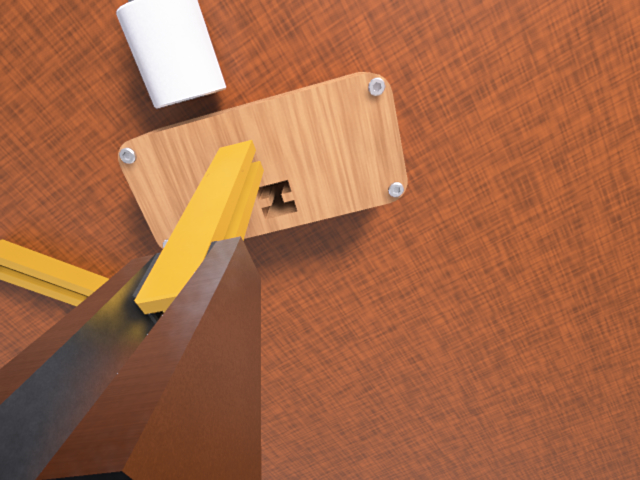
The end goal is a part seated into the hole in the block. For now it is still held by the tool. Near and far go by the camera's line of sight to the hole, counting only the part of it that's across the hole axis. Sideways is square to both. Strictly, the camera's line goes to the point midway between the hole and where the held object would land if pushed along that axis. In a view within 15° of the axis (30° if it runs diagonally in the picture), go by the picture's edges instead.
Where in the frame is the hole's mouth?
[276, 200]
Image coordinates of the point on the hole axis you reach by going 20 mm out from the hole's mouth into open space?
[271, 217]
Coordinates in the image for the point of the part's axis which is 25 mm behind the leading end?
[229, 189]
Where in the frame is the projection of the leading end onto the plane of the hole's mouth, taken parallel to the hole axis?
[243, 157]
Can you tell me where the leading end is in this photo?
[242, 158]
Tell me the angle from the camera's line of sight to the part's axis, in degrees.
28
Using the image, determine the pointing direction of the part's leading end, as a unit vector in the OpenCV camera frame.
[0.01, -0.59, 0.80]
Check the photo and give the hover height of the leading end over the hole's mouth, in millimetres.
2
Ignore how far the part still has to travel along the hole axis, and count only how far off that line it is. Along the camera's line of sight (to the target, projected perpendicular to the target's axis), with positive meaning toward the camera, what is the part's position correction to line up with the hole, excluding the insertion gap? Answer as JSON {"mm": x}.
{"mm": -9}
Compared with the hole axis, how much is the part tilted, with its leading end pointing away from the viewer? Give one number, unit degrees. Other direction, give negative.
-11
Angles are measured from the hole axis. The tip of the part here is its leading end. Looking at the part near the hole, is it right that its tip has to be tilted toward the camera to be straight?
No
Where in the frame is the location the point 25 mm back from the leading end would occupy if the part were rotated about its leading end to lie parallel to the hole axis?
[228, 175]
